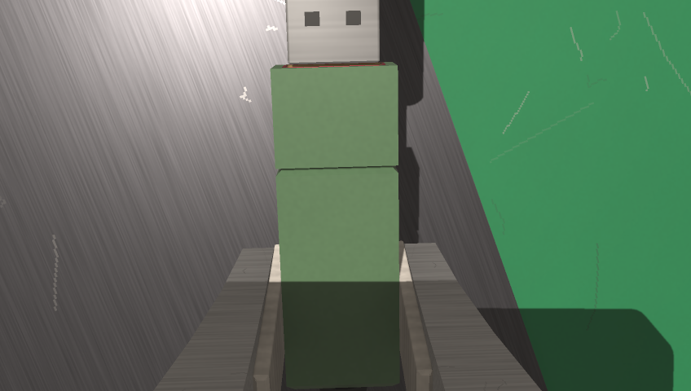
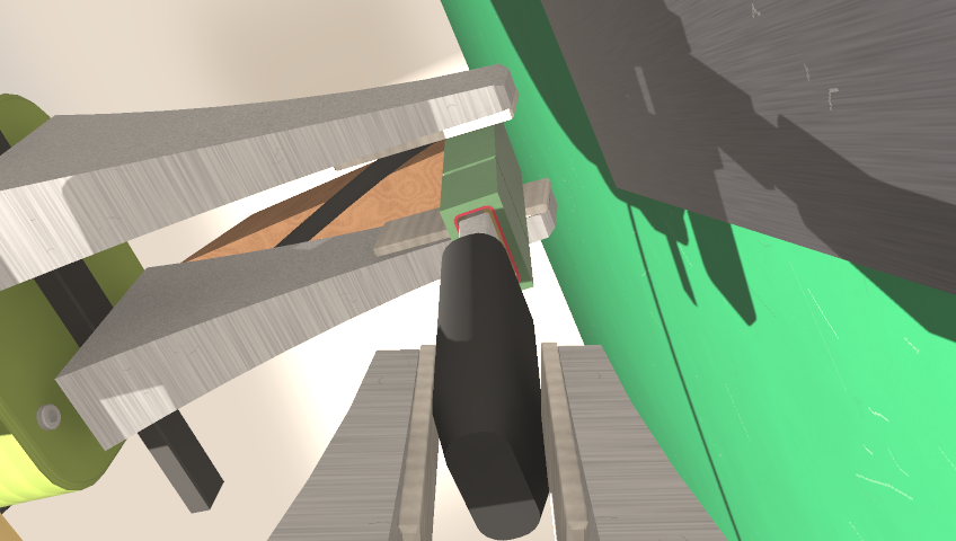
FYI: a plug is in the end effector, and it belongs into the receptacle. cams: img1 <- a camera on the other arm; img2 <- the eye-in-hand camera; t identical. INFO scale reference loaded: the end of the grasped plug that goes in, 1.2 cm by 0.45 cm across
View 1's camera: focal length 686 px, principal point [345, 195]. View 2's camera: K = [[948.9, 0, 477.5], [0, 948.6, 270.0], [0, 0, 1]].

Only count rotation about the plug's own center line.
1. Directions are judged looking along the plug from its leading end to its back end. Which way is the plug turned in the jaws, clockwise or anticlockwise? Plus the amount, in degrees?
19° clockwise
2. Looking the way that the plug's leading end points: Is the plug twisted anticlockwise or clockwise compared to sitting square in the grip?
Anticlockwise
